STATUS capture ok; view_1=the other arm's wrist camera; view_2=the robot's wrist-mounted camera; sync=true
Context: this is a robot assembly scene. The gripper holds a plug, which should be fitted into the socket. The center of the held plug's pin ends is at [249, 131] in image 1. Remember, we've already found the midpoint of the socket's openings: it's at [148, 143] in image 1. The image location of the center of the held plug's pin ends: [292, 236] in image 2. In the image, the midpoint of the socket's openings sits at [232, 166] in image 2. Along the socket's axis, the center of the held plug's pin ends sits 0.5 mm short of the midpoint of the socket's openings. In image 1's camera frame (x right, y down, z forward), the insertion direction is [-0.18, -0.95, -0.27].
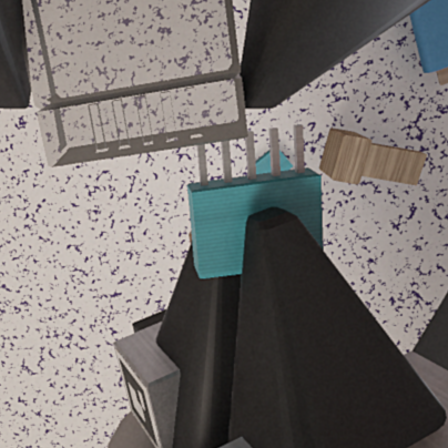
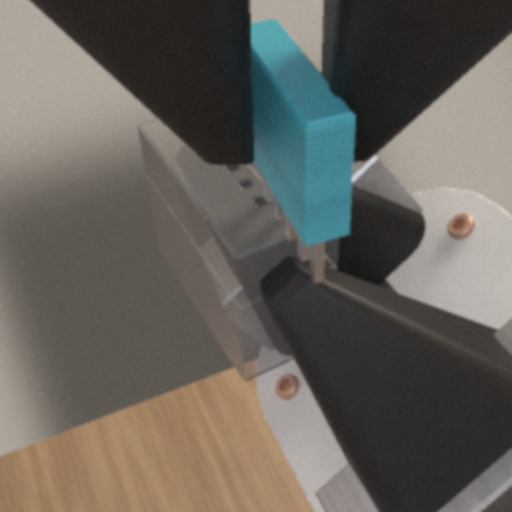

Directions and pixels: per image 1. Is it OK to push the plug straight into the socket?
No. Swing the plug's rear end 3 deg right, pivoting on its leading end. Roll it 9 deg counterclockwise, as seen from its rear end. Shift the plug 14 mm left. Then push it straight in.
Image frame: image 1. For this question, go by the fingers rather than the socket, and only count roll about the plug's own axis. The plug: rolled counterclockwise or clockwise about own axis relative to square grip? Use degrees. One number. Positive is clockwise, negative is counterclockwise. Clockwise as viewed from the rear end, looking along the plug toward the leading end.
-19
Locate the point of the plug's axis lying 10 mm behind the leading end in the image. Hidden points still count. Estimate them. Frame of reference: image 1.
[253, 198]
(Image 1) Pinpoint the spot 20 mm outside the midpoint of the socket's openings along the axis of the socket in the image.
[169, 267]
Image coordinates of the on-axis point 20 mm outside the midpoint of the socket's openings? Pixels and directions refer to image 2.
[222, 13]
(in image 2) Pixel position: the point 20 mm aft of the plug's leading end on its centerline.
[289, 72]
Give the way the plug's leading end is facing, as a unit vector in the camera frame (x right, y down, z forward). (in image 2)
[0.03, 0.71, 0.70]
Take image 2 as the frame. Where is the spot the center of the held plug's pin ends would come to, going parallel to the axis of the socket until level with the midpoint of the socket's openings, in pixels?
[292, 240]
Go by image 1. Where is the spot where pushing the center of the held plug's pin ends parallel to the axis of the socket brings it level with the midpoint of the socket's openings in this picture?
[248, 127]
